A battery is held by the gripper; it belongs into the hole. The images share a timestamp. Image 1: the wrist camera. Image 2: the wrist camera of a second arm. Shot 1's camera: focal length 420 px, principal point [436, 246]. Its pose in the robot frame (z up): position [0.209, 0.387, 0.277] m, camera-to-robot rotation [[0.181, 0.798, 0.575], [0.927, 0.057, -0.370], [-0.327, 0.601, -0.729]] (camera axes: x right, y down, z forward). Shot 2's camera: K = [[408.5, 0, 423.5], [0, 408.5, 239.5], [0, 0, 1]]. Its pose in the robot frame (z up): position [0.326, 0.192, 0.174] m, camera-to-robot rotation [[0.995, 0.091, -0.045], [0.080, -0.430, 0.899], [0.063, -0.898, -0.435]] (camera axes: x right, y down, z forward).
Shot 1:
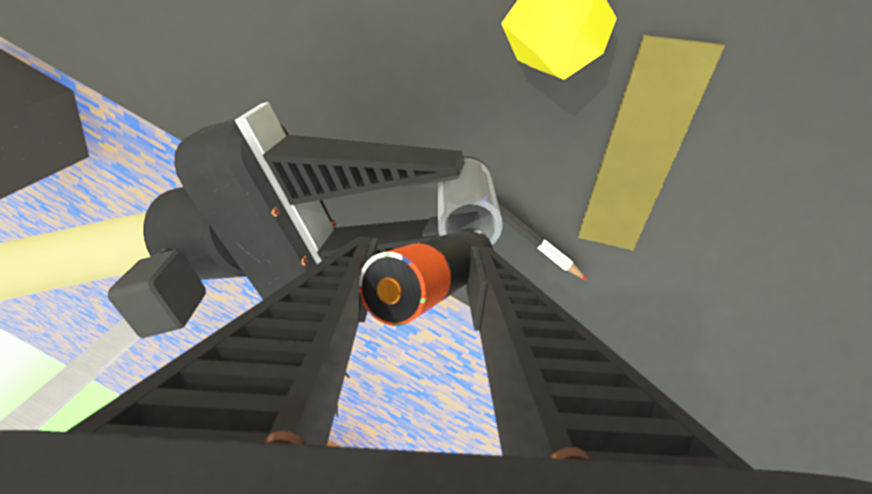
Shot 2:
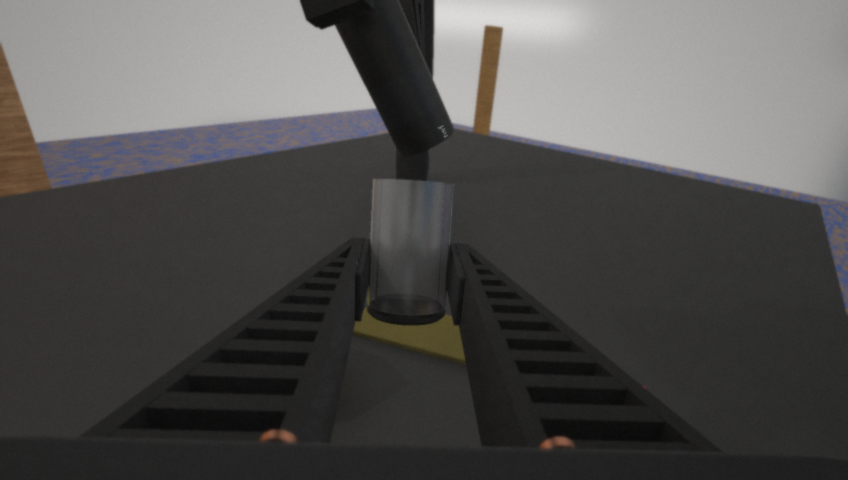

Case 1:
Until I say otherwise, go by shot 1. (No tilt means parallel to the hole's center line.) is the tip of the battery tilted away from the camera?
yes
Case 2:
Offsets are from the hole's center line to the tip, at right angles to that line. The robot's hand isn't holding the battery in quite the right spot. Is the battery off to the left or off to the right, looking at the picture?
It's off to the left.
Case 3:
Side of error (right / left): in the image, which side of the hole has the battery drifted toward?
Left
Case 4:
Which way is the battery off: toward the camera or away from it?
Away from the camera, 4.4 mm.
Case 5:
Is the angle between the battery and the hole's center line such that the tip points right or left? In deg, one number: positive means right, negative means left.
+19
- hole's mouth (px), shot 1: [470, 227]
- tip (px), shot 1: [470, 252]
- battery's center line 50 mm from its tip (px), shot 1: [420, 275]
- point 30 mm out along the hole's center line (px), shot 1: [475, 267]
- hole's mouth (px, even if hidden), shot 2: [413, 181]
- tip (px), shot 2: [427, 143]
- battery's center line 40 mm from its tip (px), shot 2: [373, 27]
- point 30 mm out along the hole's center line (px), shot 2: [418, 95]
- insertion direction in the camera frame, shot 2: [-0.06, 0.99, 0.11]
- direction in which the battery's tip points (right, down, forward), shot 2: [0.43, 0.82, 0.37]
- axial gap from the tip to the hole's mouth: 13.3 mm
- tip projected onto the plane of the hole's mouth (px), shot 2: [425, 182]
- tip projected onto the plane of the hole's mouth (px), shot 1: [468, 235]
